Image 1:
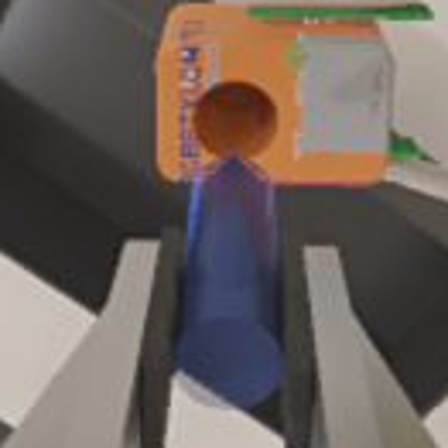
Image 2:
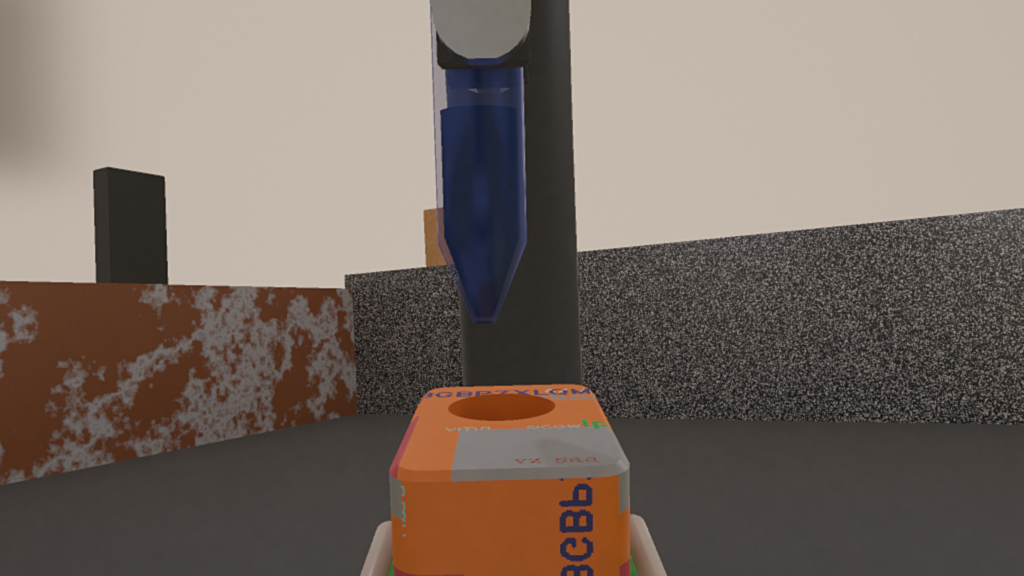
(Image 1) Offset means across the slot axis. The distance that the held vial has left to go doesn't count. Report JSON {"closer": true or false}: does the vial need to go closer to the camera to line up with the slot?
{"closer": true}
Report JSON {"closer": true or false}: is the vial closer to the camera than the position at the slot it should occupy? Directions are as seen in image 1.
{"closer": false}
